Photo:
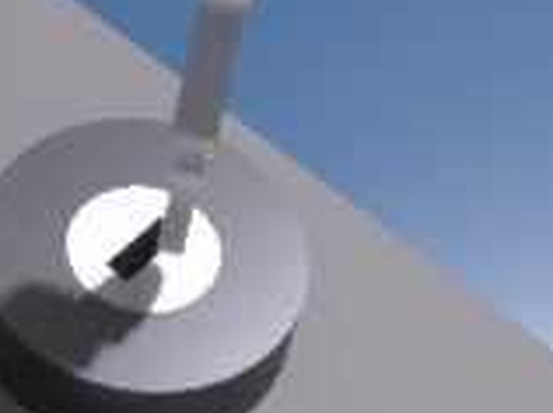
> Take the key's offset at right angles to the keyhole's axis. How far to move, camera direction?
1.6 mm away from the camera.
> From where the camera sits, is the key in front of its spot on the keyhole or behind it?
in front
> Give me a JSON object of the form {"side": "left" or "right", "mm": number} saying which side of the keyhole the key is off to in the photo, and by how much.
{"side": "right", "mm": 2.3}
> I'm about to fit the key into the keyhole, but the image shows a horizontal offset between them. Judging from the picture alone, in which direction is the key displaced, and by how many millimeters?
Right, 2.3 mm.
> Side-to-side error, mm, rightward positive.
2.3 mm
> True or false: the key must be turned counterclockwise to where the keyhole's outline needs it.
False
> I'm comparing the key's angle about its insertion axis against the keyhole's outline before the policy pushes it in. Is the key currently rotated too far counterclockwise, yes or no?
Yes.
